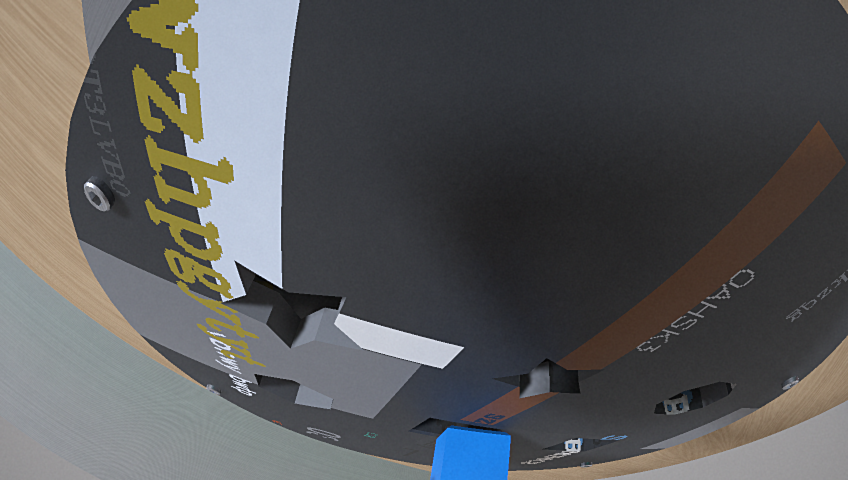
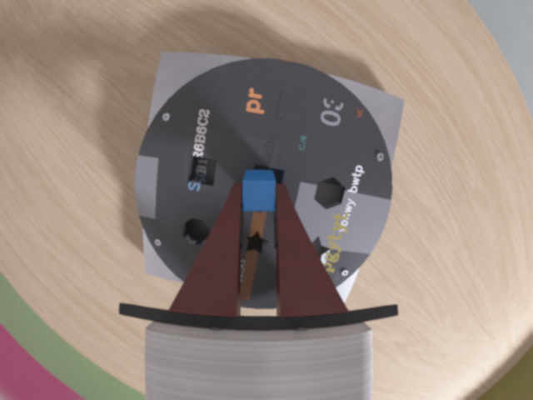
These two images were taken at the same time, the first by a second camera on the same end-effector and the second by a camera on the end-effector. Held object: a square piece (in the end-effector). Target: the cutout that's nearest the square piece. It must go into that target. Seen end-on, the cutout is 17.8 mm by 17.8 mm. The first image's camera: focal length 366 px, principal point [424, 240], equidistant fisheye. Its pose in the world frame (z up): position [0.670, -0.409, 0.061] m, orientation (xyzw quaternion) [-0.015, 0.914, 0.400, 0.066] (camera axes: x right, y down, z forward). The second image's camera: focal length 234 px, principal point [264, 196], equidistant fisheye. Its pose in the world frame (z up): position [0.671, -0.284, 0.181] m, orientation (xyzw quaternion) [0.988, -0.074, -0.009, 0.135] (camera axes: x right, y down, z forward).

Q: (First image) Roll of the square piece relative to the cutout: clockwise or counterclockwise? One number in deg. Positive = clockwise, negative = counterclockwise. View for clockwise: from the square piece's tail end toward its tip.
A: -9
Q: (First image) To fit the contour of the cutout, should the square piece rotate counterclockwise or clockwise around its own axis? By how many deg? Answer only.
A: Clockwise, 9 deg
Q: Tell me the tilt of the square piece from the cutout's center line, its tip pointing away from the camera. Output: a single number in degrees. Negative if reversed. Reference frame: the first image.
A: 0
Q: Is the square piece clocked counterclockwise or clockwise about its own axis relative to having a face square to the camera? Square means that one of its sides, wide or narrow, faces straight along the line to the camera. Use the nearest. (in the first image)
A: Clockwise
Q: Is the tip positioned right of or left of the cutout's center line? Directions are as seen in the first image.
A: Right
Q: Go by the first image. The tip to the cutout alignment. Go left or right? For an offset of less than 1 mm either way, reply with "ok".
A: Left
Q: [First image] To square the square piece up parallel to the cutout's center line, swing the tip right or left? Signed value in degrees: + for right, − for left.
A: -1
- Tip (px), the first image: [471, 434]
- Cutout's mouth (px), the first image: [453, 431]
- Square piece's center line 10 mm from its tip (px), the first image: [467, 471]
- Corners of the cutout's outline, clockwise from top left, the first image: [411, 431], [431, 418], [501, 430], [471, 441]
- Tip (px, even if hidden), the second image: [259, 182]
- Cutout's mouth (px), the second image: [266, 181]
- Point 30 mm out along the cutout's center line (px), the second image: [267, 194]
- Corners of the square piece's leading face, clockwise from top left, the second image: [248, 171], [270, 171], [269, 193], [248, 193]
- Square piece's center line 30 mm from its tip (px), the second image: [259, 195]
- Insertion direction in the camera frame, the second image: [0.00, -0.27, 0.96]
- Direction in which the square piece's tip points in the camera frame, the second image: [-0.02, -0.27, 0.96]
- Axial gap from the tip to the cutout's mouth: 0.3 mm
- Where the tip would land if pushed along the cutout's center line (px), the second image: [259, 182]
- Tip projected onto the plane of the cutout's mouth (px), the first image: [471, 433]
